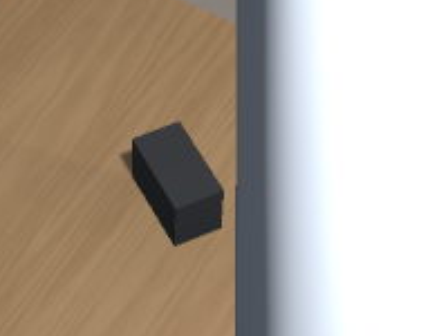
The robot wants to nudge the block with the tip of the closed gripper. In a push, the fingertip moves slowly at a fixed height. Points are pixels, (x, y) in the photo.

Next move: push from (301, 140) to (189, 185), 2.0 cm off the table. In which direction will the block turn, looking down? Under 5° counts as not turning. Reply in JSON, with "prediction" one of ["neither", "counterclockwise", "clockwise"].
{"prediction": "clockwise"}
